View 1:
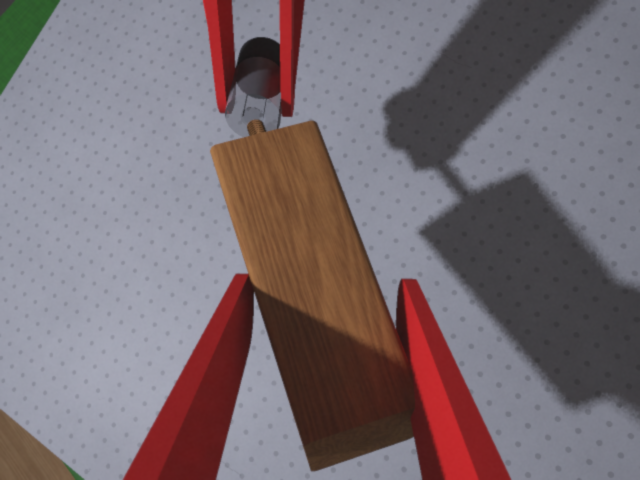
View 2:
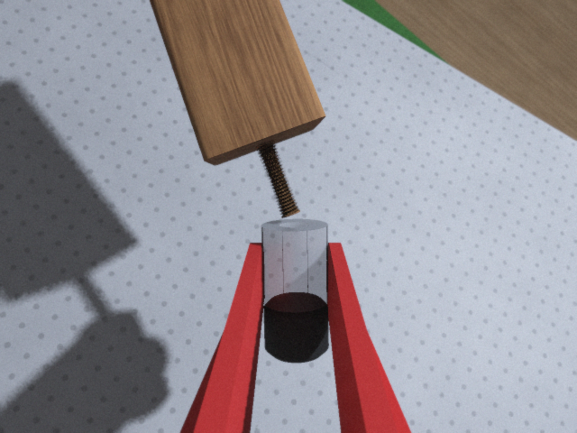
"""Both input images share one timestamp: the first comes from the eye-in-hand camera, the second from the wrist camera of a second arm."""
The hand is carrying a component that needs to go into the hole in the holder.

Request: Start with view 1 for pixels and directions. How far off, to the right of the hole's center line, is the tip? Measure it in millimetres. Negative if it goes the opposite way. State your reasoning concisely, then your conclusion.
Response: Tip at (255, 125), hole at (252, 117)
Gap along the axis ≈ 2.6 mm
Pushed straight in, it lands at (255, 120)
Its miss has a component of 3.6 px to the right
Scale that way ≈ 2.96 px/mm
Offset = 3.6 / 2.96 = 1.2 mm
Final answer: 1.2
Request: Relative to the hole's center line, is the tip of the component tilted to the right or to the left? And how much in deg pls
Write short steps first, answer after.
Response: Tip at (255, 125)
50 mm back along its center line: (294, 240)
If it were straight, that would be at (235, 237)
The difference has a component of 59.5 px to the right
At about 3.54 px/mm, that's 59.5 / 3.54 = 16.8 mm
Its back end leans asin(16.8 / 50) = 20° that way, so its tip points to the left
Final answer: left, 20°
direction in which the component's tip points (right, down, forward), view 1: [-0.30, -0.78, 0.55]
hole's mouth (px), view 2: (294, 224)
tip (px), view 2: (291, 214)
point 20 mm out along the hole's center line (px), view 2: (293, 153)
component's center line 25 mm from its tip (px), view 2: (260, 131)
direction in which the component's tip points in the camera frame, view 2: [0.35, 0.94, 0.08]
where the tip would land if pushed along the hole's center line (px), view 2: (291, 223)
